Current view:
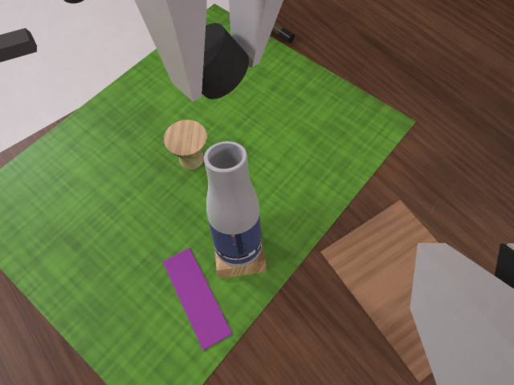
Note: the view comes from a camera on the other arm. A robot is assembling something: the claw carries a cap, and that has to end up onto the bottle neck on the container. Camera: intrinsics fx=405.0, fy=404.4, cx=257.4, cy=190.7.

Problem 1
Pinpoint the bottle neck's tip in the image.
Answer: x=225, y=155
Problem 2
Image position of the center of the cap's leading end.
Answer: x=224, y=74
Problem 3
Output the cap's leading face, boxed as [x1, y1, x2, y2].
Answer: [202, 50, 249, 99]
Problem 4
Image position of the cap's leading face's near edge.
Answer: x=228, y=93
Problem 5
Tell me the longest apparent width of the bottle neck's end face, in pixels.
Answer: 42
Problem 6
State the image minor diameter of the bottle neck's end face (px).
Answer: 29
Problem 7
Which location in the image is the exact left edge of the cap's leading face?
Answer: x=202, y=89
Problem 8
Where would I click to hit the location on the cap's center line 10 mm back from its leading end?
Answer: x=213, y=62
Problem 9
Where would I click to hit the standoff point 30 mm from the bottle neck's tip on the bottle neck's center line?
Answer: x=219, y=117
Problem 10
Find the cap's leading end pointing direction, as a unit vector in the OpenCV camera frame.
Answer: [0.55, 0.41, 0.73]
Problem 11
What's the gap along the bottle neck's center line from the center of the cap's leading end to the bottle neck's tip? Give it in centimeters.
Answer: 5.0 cm
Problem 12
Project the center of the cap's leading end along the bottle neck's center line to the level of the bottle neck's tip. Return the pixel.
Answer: x=233, y=142
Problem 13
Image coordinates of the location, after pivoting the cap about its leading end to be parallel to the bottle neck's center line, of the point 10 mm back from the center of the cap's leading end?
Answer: x=222, y=57
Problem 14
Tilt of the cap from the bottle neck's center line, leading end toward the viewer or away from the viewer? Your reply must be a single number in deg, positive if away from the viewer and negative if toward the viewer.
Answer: 5
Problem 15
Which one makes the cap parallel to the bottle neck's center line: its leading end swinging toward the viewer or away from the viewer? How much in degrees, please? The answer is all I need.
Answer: 5° toward
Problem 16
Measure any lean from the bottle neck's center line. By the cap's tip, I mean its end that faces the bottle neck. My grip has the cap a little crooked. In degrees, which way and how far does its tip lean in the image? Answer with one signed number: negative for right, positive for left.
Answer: -32°
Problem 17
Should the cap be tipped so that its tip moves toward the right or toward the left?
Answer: Its tip should move toward the left.
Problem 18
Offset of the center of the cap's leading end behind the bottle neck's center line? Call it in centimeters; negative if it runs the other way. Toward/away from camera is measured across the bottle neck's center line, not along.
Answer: 1.1
